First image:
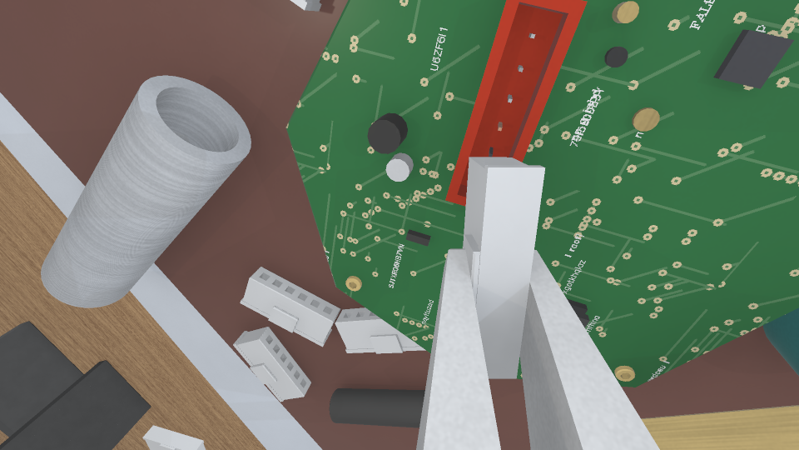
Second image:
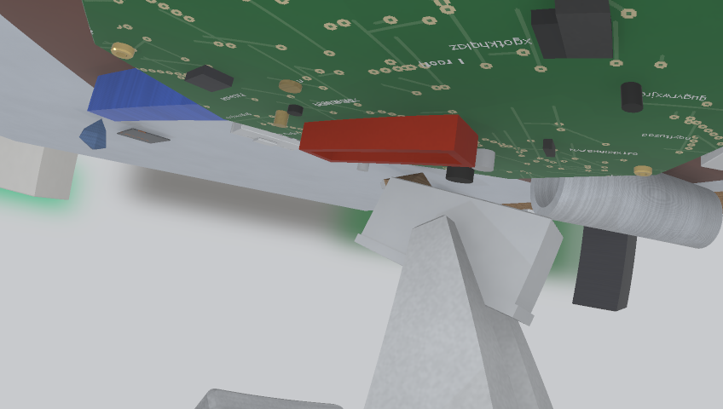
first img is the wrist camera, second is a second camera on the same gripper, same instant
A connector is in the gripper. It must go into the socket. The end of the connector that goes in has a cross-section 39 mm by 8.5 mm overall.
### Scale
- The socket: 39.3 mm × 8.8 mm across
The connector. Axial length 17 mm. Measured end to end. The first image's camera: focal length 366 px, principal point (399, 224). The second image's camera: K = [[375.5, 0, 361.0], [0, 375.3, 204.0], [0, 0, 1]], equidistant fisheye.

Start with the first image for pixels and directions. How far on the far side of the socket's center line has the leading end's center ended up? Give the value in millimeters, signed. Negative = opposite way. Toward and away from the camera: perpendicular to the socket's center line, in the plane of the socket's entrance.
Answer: 25.7
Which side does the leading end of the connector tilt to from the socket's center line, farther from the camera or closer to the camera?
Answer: Farther
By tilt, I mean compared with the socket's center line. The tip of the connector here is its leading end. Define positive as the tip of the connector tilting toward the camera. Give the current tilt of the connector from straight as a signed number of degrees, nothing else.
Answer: -9
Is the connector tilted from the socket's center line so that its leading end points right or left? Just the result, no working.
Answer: Left
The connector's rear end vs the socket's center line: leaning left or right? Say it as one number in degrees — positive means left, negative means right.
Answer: -15
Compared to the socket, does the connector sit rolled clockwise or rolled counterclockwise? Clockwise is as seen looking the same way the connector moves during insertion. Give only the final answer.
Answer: Counterclockwise
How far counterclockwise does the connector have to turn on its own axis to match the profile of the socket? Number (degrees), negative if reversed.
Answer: -13
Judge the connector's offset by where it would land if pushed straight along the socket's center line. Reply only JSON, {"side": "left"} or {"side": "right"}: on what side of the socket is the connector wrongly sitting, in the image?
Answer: {"side": "left"}
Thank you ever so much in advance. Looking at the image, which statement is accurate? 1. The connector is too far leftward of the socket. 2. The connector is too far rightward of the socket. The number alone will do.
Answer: 1
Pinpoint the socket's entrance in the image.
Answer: (504, 116)
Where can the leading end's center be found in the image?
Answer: (482, 247)
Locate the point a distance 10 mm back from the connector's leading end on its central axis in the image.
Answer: (493, 267)
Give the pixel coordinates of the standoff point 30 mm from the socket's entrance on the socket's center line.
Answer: (506, 164)
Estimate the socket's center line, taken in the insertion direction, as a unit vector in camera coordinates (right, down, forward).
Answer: [0.24, -0.47, 0.85]
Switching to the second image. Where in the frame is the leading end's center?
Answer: (469, 202)
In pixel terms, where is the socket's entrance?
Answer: (380, 157)
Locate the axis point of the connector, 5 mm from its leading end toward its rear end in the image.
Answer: (458, 225)
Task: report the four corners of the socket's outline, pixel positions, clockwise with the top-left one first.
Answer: (310, 151), (447, 153), (462, 164), (331, 160)
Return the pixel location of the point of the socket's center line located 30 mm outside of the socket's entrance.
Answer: (359, 279)
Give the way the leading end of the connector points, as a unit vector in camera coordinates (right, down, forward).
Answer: [0.46, -0.88, 0.11]
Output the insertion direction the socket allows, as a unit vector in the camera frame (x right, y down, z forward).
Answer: [0.17, -0.98, 0.08]
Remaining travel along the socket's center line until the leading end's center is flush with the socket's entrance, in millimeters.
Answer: 9.7 mm
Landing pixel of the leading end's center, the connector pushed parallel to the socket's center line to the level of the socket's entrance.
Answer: (475, 154)
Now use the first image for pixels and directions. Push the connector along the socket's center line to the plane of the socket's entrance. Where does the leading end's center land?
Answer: (484, 226)
